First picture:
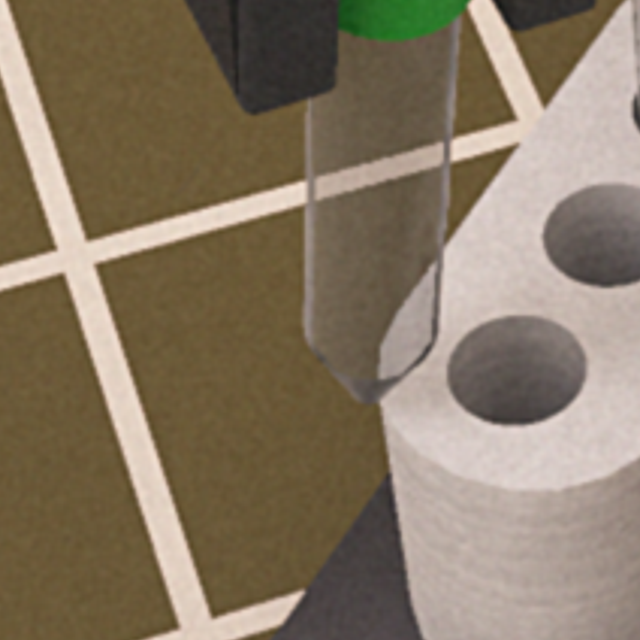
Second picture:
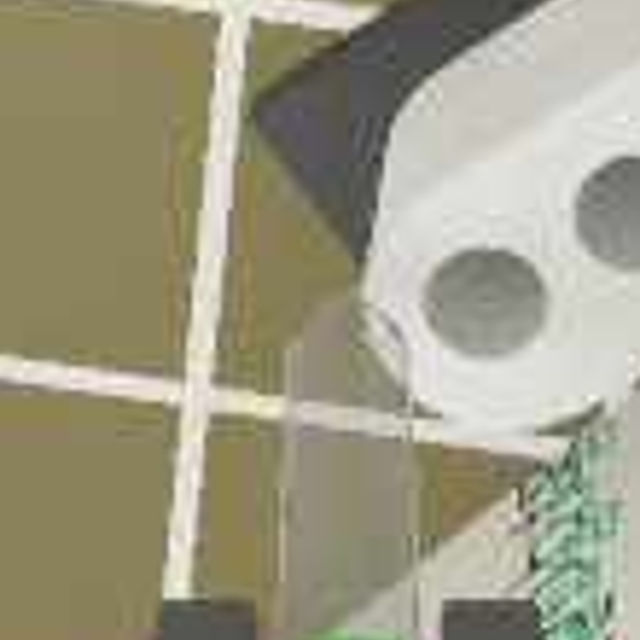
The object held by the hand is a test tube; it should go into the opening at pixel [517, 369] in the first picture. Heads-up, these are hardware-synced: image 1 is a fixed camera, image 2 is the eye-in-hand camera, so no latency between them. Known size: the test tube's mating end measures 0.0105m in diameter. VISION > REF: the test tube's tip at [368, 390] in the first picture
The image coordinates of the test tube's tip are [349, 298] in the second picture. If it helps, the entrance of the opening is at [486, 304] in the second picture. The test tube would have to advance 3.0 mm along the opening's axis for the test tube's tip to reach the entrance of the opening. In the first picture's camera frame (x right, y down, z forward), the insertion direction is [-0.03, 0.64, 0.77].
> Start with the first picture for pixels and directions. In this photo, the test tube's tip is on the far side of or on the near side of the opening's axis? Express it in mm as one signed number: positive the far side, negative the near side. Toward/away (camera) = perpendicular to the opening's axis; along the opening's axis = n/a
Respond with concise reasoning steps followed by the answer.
The first picture: tip at [368, 390], opening at [517, 369]
The second picture: tip at [349, 298], opening at [486, 304]
Let g be the gap along the axis, d the offset away from the first picture's camera, and s the offset to the right in the first picture
s ≈ -12.0 mm
In the first picture it looks -0.3 mm out along the axis: 0.61 g + 0.79 d + 0.03 s = -0.3
In the second picture it looks 0.2 mm out along the axis: 0.44 g - 0.86 d + 0.26 s = 0.2
Solving: g = 3.1 mm, d = -2.3 mm
Final answer: -2.3
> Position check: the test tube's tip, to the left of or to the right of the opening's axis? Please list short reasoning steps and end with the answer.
Tip at [368, 390], opening at [517, 369]
Gap along the axis ≈ 3.0 mm
Pushed straight in, it lands at [372, 413]
Its miss has a component of 149.1 px left
Scale that way ≈ 12.4 px/mm
Offset = 149.1 / 12.4 = 12.0 mm
Final answer: left
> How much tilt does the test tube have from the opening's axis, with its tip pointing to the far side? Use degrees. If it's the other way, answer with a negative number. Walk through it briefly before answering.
If it were straight, the test tube would be seen about 38° from end-on
It's seen about 33° from end-on
Its back end leans 38 - 33 = 5° to the near side, so its tip points to the far side
Final answer: +5
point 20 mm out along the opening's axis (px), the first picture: [500, 211]
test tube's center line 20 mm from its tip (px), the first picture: [375, 244]
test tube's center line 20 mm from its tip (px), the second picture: [349, 431]
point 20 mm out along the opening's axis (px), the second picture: [479, 412]
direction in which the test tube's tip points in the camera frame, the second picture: [0.00, -0.56, 0.83]
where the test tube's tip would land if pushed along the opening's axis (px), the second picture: [351, 284]
